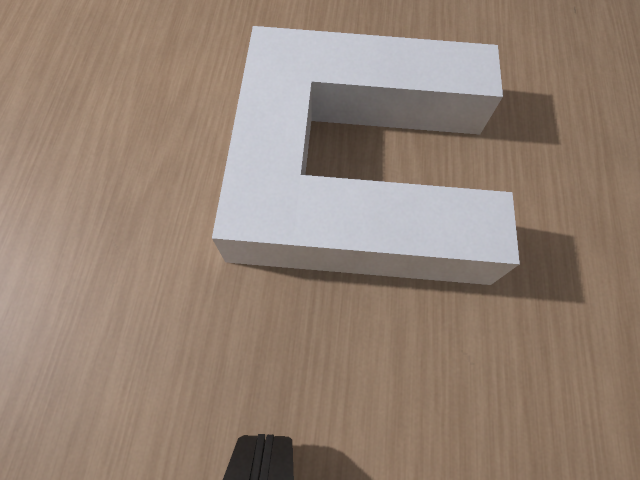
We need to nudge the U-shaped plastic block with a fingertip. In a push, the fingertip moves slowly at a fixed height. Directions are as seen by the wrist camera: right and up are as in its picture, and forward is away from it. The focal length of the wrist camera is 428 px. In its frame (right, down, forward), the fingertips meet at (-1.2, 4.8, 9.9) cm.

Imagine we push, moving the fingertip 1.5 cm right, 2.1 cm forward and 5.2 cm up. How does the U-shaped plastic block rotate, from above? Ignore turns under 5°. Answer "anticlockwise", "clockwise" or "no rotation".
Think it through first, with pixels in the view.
The push goes from (266, 446) to (329, 226).
In the view, it goes mostly up.
The center of mass is at (350, 148). Projected to the push's height, it's at (349, 155).
The push's line passes through the center of mass.
Pushing up, through the center of mass, slides it with almost no turn.
Answer: no rotation
